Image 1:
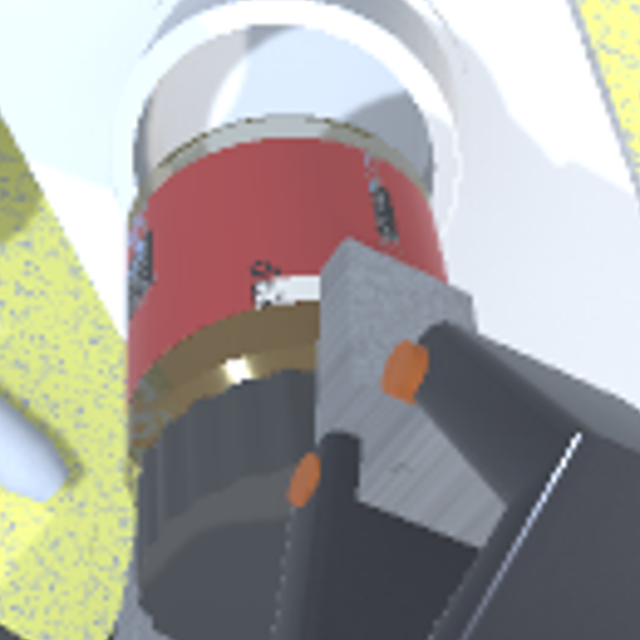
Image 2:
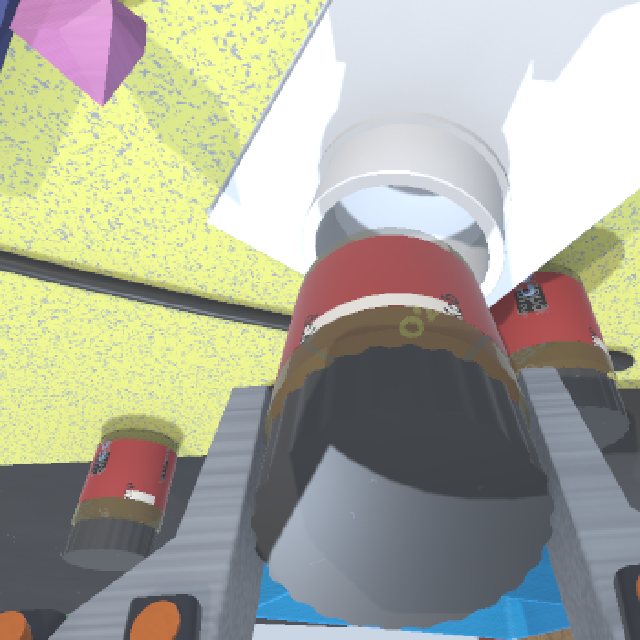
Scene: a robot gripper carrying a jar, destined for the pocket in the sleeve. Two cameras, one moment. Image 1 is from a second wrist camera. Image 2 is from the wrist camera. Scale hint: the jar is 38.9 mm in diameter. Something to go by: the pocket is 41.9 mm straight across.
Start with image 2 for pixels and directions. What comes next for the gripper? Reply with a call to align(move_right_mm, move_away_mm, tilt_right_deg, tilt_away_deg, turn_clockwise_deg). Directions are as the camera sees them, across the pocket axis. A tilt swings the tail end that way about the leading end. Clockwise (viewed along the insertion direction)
align(0.5, 1.2, -7, 19, 0)
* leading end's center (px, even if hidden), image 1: [279, 225]
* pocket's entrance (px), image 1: [283, 169]
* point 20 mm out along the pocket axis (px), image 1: [267, 230]
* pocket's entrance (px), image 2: [400, 257]
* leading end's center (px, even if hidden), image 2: [389, 308]
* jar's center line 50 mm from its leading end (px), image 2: [402, 506]
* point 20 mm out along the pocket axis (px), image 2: [389, 320]
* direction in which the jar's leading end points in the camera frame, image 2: [-0.02, -0.35, 0.93]
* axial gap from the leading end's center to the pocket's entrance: 18 mm
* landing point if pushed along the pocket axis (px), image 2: [399, 253]
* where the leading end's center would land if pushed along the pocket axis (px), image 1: [292, 172]
